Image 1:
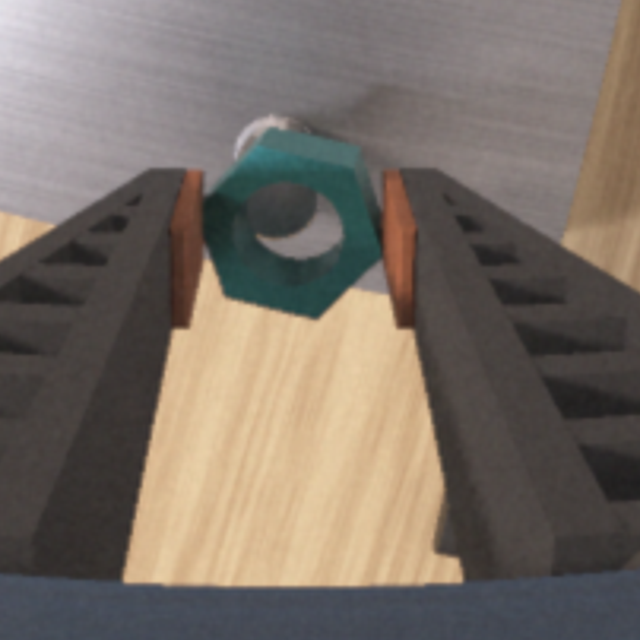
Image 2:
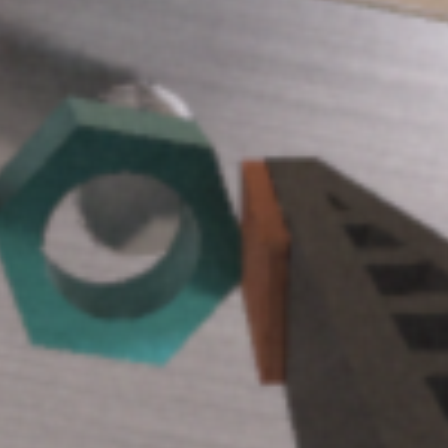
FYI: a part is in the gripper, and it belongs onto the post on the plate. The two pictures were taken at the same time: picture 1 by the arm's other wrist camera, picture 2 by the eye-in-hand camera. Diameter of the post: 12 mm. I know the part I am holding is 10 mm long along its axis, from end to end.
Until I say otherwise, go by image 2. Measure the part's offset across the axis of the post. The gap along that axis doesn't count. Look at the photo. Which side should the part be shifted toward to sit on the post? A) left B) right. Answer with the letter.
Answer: B
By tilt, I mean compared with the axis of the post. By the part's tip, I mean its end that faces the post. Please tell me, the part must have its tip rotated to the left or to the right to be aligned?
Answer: To the right.
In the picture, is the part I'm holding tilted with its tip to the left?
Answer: Yes
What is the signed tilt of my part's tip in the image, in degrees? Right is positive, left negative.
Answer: -7°
